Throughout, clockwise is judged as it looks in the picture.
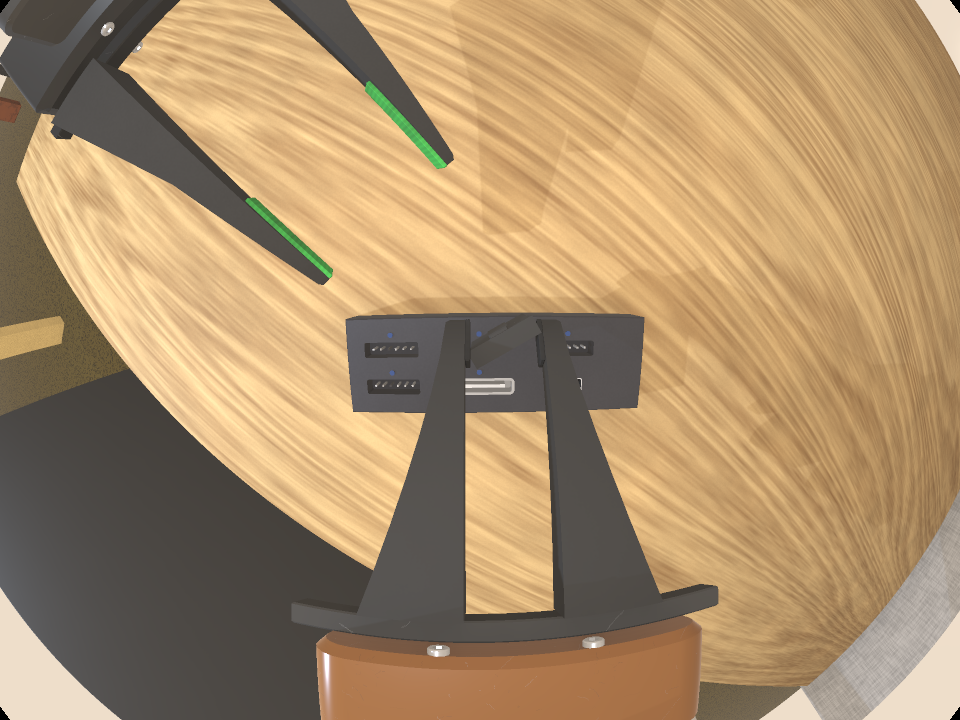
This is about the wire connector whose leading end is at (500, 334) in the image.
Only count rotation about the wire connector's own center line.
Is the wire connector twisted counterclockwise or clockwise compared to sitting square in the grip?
counterclockwise

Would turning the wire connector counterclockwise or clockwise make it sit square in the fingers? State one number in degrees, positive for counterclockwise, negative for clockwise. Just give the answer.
-30
